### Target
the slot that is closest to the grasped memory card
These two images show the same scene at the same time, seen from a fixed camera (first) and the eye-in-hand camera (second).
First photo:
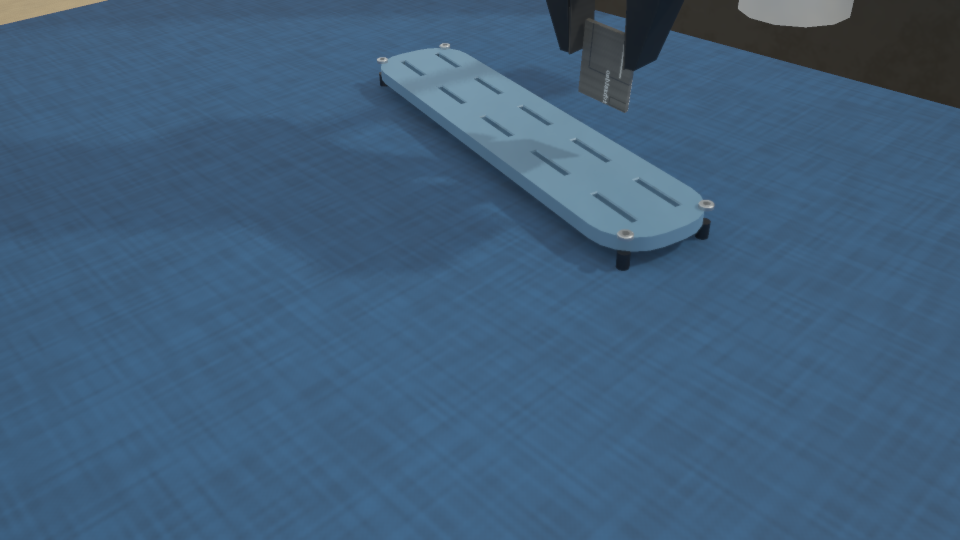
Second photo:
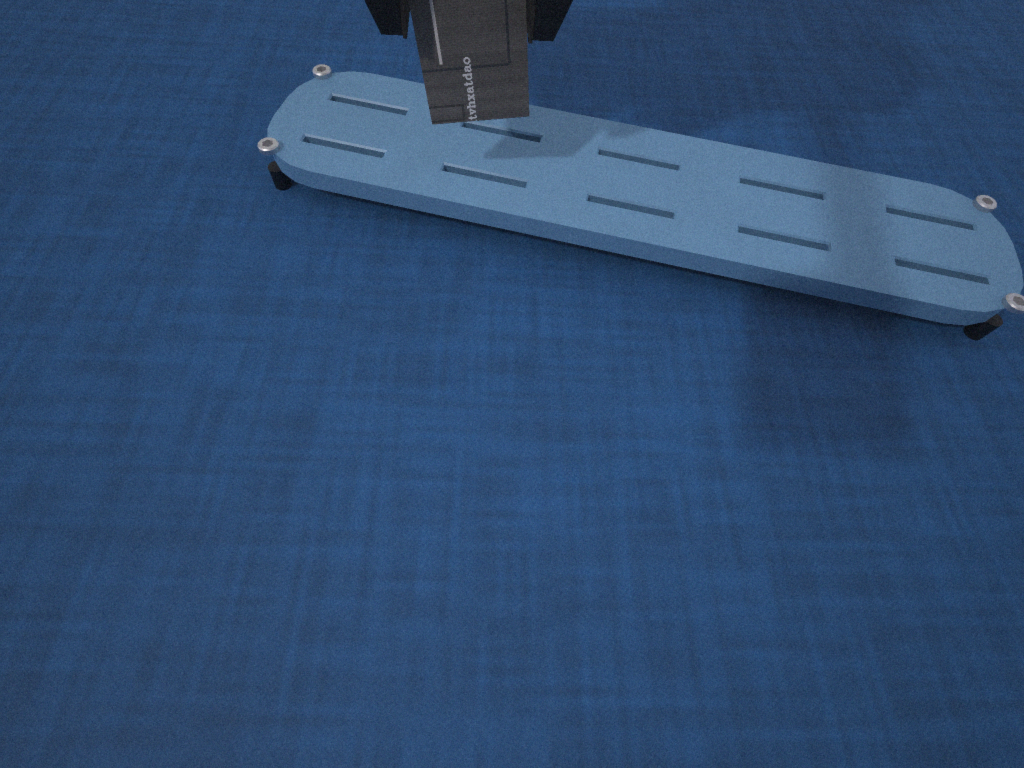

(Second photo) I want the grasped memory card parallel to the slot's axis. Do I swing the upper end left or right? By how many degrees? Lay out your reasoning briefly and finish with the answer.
Leading end at (480, 118)
20 mm back along its center line: (470, 29)
If it were straight, that would be at (481, 32)
The difference has a component of 11.0 px left
At about 4.67 px/mm, that's 11.0 / 4.67 = 2.4 mm
Its upper end leans asin(2.4 / 20) = 7° that way, so its leading end points right
So: Right, 7°

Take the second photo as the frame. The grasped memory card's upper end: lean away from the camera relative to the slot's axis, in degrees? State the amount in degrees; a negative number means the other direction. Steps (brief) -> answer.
If it were straight, the grasped memory card would be seen about 56° from end-on
It's seen about 60° from end-on
Its upper end leans 60 - 56 = 4° away from the camera, so its leading end points toward the camera
So: 4

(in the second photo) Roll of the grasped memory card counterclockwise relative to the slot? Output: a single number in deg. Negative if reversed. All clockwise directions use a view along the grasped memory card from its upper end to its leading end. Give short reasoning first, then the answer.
Across its leading end, its midline runs from (432, 122) to (529, 114)
Matched to the slot, that would run from (434, 115) to (528, 122)
So it's rolled about 16° counterclockwise
So: 16

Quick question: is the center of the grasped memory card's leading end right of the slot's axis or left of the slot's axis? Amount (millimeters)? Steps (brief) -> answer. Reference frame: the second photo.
Leading end at (480, 118), slot at (484, 175)
Gap along the axis ≈ 20.6 mm
Pushed straight in, it lands at (479, 186)
Its miss has a component of 4.4 px left
Scale that way ≈ 3.54 px/mm
Offset = 4.4 / 3.54 = 1.2 mm
So: Left, 1.2 mm

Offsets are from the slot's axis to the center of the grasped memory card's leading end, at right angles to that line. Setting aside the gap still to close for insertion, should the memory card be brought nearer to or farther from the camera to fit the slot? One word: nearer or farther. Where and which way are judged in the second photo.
farther

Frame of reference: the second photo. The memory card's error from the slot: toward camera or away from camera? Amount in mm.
Toward camera, 4.6 mm.
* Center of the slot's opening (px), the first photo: (590, 149)
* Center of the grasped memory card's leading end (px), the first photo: (602, 101)
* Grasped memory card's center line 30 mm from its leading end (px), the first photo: (611, 33)
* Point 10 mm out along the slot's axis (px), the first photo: (591, 128)
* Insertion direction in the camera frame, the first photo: [0.03, 0.82, 0.57]
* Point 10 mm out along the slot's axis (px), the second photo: (485, 144)
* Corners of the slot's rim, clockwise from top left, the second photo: (444, 163), (527, 180), (525, 186), (441, 169)
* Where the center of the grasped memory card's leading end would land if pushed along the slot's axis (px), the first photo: (599, 147)

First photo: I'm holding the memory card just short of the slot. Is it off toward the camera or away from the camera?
It's off away from the camera.

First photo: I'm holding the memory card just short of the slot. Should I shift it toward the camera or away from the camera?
I should shift it toward the camera.
